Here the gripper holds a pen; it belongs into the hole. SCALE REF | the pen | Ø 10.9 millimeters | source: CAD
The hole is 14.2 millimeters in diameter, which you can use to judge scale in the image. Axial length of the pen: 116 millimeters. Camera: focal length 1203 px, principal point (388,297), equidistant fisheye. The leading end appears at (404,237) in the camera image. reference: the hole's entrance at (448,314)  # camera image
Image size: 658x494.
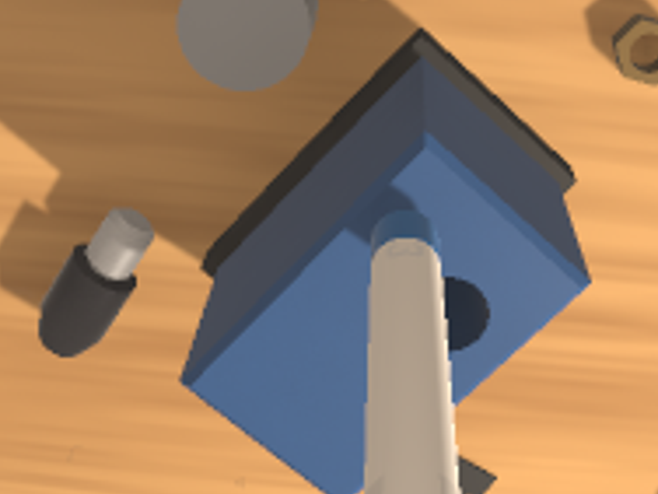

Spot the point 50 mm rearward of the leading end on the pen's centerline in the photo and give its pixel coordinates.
(409,404)
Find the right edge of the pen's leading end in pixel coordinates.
(431,236)
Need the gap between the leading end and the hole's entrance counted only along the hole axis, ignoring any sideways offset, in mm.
2.1 mm
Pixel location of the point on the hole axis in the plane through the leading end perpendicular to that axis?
(448,320)
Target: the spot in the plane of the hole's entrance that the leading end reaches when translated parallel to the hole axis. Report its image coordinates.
(404,232)
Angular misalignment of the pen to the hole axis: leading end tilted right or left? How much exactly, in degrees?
left, 0.7°
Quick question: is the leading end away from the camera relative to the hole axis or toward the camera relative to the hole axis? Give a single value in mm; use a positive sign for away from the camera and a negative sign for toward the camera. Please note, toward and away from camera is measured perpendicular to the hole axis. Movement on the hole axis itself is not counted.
-15.4
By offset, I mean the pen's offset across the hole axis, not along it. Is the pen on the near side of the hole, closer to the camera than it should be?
Yes
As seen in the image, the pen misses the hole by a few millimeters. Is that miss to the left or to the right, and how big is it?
To the left, 6.8 mm
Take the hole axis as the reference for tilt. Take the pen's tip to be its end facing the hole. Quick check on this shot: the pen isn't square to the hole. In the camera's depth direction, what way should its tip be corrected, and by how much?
Away from the camera, 2.4°
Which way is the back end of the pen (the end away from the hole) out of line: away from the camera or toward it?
Away from the camera
